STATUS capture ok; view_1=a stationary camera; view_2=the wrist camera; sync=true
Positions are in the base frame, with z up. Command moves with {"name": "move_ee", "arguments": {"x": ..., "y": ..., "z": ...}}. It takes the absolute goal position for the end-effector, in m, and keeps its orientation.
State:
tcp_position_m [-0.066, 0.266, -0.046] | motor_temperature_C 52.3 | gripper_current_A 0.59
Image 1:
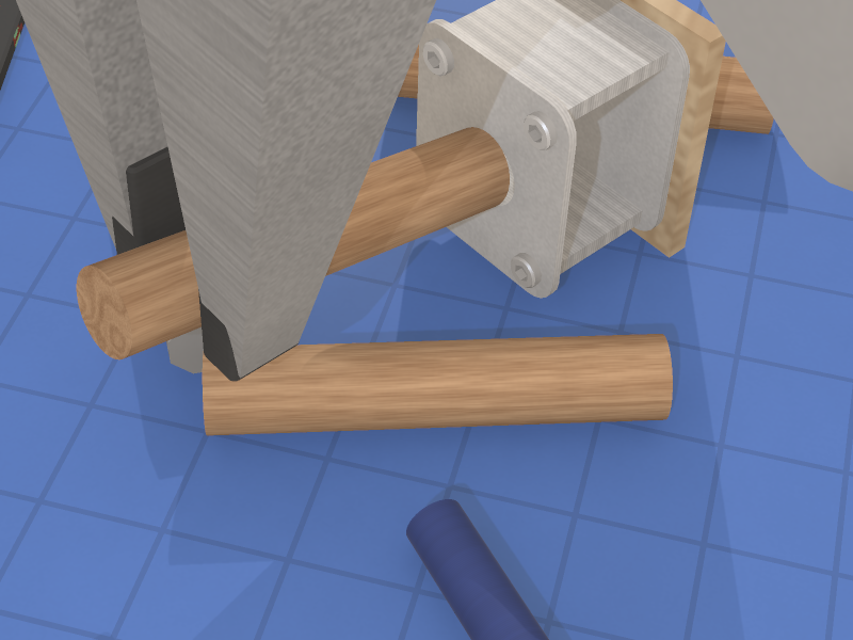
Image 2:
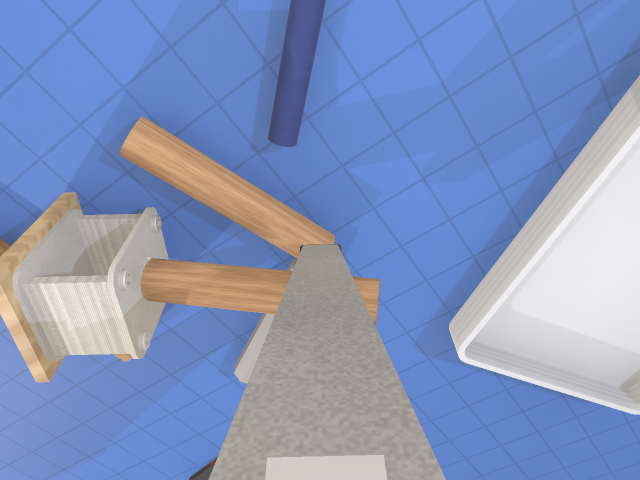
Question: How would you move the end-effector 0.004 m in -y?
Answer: {"name": "move_ee", "arguments": {"x": -0.066, "y": 0.262, "z": -0.046}}
